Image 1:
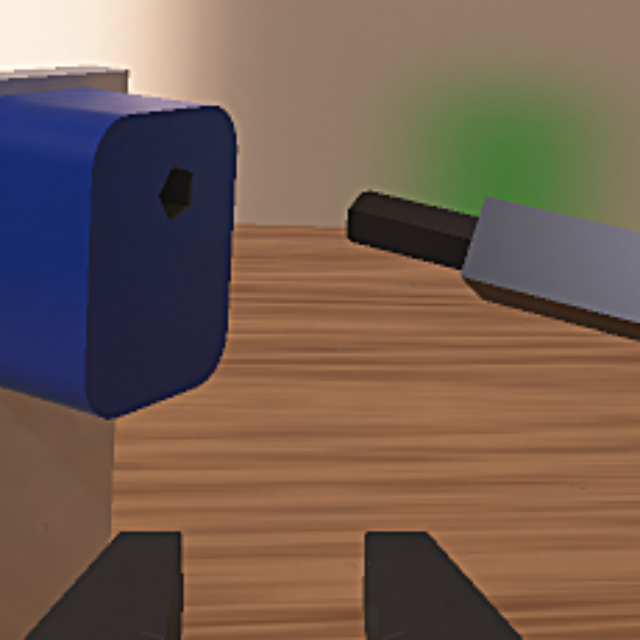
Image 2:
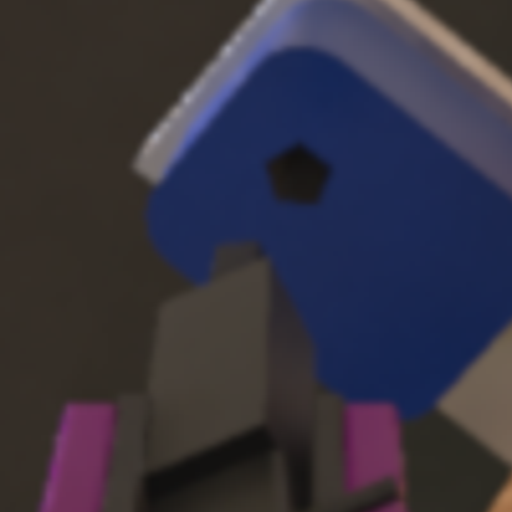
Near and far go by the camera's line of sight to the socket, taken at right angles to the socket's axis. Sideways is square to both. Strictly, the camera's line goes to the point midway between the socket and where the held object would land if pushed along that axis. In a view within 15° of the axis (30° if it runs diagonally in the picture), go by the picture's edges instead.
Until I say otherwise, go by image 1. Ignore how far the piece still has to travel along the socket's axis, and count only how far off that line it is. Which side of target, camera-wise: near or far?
Near.
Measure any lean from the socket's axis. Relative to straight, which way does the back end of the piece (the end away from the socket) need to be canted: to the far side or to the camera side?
Camera side
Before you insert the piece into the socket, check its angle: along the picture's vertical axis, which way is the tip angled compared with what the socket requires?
Up
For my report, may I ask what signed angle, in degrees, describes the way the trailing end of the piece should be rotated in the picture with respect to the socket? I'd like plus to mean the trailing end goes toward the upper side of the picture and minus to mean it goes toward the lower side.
+3.6°
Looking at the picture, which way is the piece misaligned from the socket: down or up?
Up
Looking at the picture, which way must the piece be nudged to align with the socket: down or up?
Down
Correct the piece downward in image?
Yes
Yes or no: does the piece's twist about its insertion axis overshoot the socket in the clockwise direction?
Yes
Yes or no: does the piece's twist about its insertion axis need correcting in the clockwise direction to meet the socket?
No
